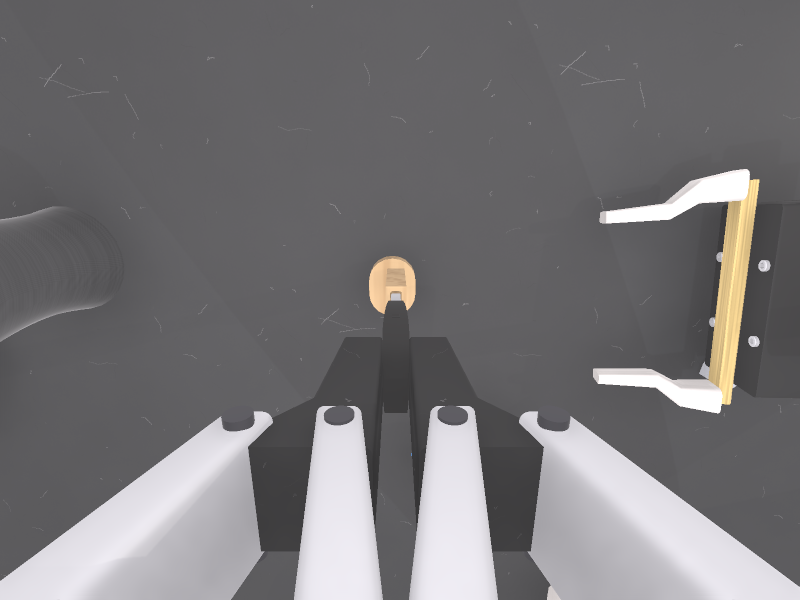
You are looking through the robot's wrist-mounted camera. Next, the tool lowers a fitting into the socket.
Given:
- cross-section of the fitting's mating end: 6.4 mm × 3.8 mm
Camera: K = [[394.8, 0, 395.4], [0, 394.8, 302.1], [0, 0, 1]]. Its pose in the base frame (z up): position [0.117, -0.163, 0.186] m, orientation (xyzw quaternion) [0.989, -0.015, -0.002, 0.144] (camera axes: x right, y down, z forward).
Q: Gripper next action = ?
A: It's lined up and straight, so slide it straight in.

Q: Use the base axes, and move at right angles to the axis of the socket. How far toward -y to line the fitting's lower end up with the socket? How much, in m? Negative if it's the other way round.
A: 0.0000

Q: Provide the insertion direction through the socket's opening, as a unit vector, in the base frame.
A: [0.00, 0.00, -1.00]

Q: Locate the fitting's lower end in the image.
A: (395, 300)

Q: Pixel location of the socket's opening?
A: (395, 299)

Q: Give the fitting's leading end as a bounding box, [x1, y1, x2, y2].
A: [391, 293, 400, 308]

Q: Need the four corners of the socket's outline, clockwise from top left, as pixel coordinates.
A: (390, 291), (401, 291), (401, 307), (390, 307)

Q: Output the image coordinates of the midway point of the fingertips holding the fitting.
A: (395, 372)

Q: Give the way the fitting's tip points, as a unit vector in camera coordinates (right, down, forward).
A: [0.00, -0.28, 0.96]

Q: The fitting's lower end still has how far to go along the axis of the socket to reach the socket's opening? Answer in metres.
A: 0.0020 m

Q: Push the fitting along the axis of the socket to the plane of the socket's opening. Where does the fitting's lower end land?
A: (395, 299)
